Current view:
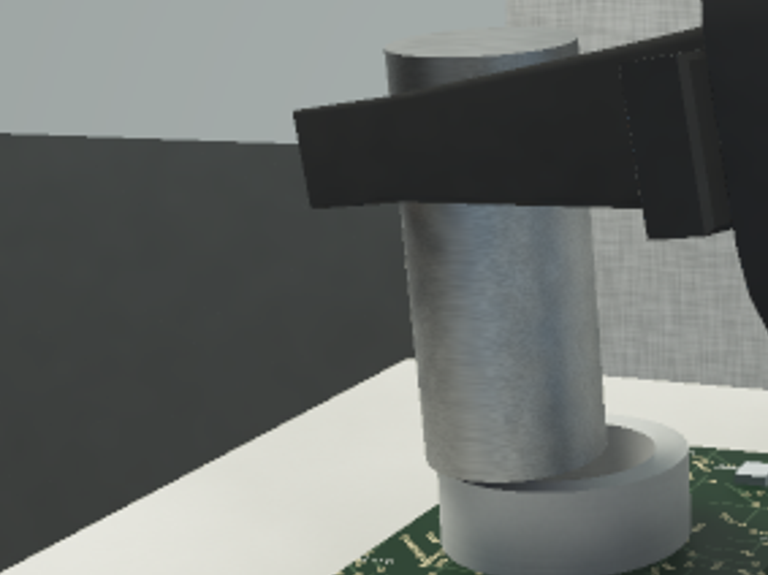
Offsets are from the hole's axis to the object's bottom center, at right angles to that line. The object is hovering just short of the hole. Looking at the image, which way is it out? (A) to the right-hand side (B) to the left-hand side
B
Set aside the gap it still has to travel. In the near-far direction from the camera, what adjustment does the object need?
Move it farther from the camera.
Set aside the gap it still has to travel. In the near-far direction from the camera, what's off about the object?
It's too near the camera.
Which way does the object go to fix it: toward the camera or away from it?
Away from the camera, 3.3 mm.
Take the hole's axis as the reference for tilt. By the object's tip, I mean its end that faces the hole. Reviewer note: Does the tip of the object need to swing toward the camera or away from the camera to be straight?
The tip needs to swing 2.0° toward the camera.
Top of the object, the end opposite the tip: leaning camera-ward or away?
Camera-ward
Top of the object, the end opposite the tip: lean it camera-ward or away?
Away
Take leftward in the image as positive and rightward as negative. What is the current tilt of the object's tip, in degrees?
-2.0°
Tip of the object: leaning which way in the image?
Right
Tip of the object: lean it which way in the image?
Left
